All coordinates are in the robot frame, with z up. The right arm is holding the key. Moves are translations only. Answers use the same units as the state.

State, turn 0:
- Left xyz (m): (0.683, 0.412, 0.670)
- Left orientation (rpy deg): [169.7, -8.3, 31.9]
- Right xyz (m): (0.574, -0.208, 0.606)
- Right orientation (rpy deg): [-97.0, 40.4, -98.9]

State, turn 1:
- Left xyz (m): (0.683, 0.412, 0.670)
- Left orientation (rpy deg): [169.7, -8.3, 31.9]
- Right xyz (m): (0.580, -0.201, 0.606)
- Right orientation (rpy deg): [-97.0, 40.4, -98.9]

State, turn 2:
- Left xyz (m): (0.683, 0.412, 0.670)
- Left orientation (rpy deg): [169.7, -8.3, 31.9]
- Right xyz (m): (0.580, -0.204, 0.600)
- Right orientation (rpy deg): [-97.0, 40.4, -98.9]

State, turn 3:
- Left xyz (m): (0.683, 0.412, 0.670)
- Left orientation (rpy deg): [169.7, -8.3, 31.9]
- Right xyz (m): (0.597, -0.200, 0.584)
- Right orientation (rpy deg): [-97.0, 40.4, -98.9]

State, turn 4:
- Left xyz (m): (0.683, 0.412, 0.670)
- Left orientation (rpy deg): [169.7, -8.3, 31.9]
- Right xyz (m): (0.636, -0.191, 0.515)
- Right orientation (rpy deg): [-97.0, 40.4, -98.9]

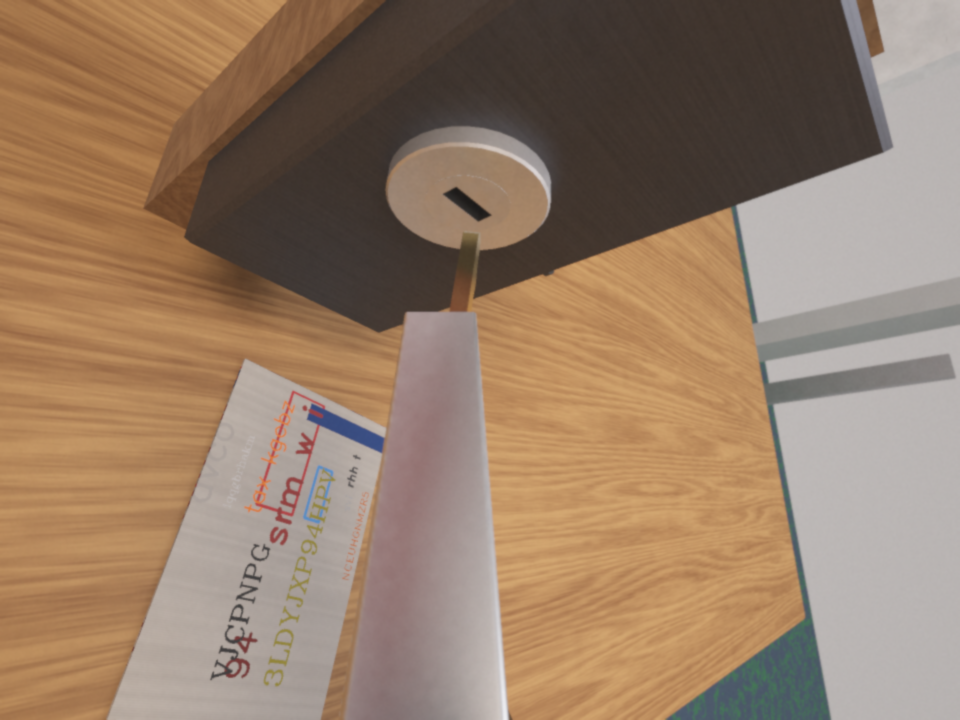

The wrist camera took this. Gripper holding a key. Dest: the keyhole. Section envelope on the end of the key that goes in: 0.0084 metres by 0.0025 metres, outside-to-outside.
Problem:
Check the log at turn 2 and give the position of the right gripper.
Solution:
(0.580, -0.204, 0.600)
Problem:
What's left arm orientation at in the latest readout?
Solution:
[169.7, -8.3, 31.9]
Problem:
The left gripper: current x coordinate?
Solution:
0.683
